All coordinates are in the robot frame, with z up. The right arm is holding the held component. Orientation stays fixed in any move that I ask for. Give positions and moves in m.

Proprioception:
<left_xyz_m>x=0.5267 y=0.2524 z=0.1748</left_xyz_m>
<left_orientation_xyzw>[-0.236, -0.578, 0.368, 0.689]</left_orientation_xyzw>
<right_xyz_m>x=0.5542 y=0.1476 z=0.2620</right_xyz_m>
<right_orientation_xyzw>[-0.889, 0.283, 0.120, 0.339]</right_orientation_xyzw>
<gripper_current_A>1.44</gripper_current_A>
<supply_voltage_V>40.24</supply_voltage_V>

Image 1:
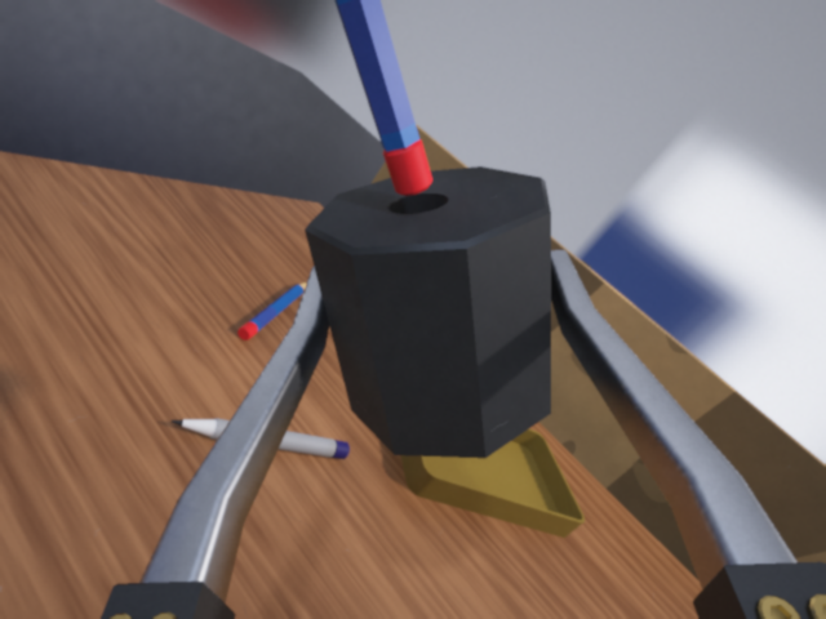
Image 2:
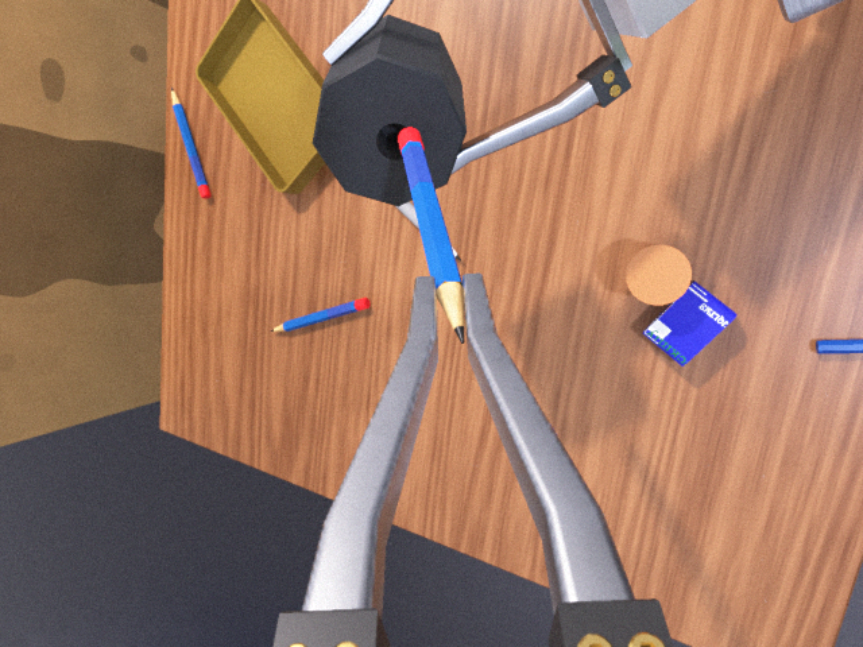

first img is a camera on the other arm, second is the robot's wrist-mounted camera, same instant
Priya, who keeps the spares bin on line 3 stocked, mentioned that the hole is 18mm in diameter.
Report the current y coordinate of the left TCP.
0.2524 m
